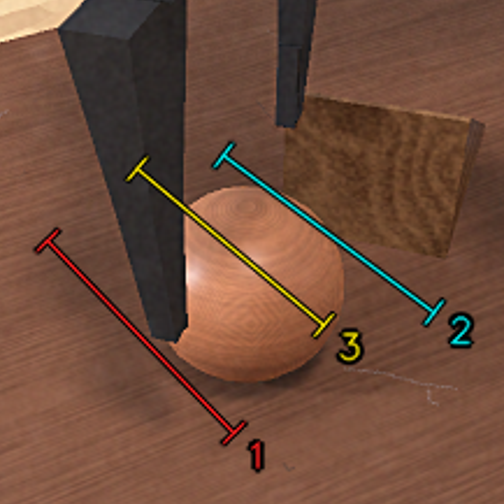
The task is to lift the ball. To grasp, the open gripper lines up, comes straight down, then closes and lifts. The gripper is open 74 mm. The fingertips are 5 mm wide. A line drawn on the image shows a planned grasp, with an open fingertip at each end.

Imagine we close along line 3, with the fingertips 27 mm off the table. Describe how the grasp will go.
It's held firmly, and lifts cleanly.
